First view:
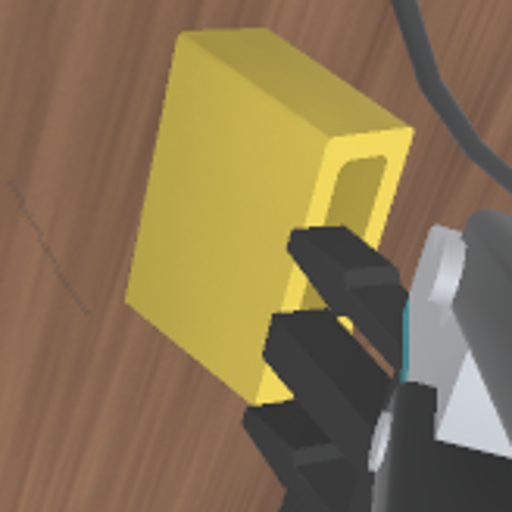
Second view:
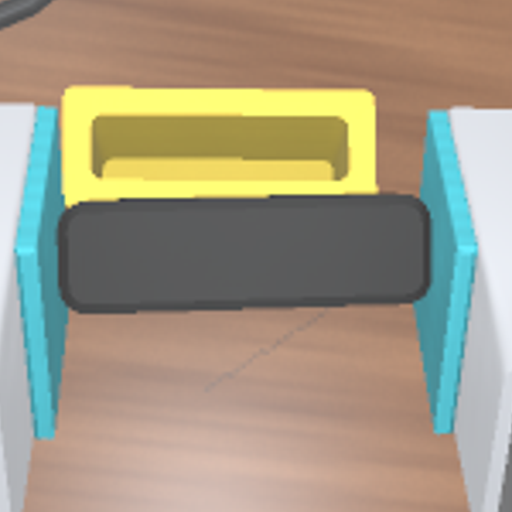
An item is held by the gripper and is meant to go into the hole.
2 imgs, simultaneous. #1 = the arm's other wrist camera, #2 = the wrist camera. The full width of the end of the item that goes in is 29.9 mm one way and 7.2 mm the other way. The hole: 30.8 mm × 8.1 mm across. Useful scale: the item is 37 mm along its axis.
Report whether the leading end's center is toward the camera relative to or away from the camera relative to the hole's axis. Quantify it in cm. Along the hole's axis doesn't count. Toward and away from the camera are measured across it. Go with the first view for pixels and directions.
toward, 0.93 cm

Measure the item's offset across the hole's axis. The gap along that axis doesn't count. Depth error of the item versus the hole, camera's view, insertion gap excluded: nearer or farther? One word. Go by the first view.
nearer

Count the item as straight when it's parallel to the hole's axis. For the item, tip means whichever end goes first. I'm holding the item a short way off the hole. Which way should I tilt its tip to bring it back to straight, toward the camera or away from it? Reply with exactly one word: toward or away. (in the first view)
toward

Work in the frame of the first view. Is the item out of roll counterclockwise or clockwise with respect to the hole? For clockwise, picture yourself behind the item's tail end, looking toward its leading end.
counterclockwise

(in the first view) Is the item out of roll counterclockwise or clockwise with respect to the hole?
counterclockwise
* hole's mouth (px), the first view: (332, 272)
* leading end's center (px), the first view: (292, 329)
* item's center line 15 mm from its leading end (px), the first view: (362, 410)
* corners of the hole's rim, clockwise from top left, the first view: (341, 161), (389, 154), (323, 369), (278, 383)
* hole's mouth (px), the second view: (221, 147)
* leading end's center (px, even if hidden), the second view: (233, 237)
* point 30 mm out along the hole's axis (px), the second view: (225, 72)
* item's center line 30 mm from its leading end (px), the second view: (244, 250)
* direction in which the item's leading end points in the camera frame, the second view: [-0.13, -0.06, 0.99]
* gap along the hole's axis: 0.63 cm
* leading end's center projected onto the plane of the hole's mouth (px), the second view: (232, 248)
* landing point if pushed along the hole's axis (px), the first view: (254, 300)
